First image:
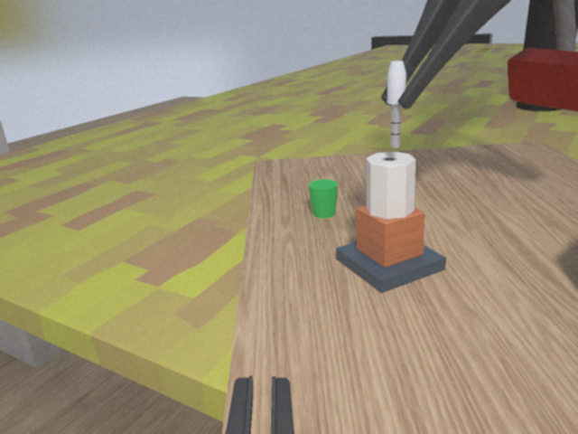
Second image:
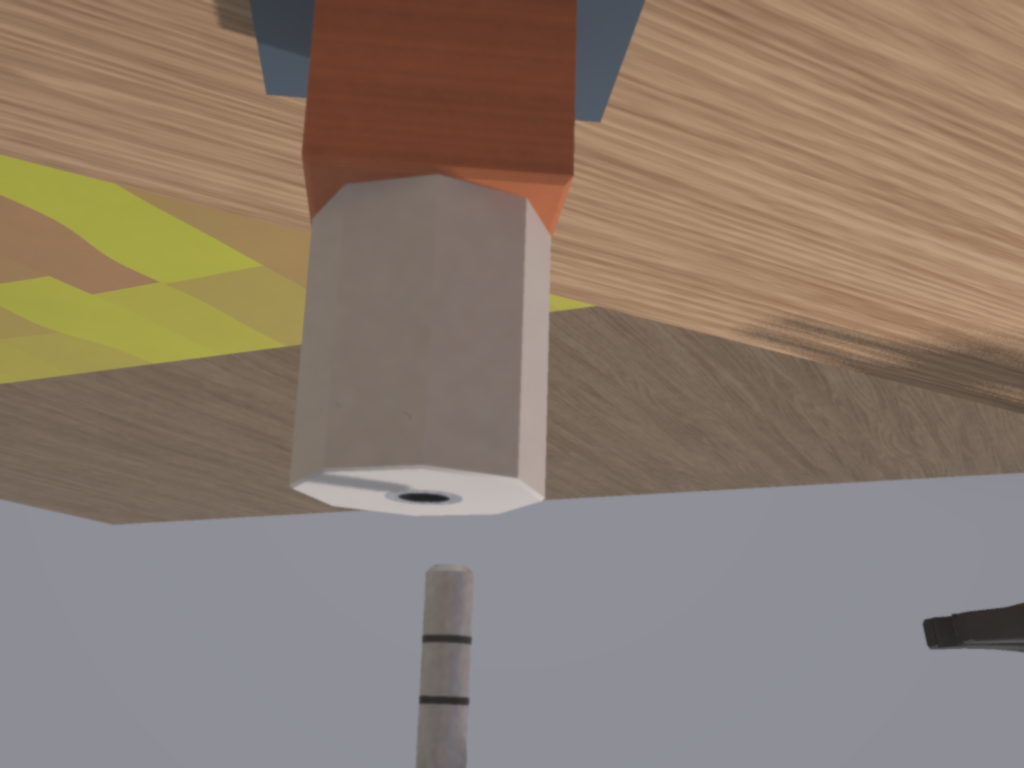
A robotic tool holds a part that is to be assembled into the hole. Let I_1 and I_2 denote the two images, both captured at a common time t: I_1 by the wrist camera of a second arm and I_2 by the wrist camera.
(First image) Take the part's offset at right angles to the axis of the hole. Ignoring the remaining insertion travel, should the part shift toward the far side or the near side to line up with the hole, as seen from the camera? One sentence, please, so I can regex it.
It should shift toward the far side.

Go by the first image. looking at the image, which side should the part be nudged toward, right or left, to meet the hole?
left

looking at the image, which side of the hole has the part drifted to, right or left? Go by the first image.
right
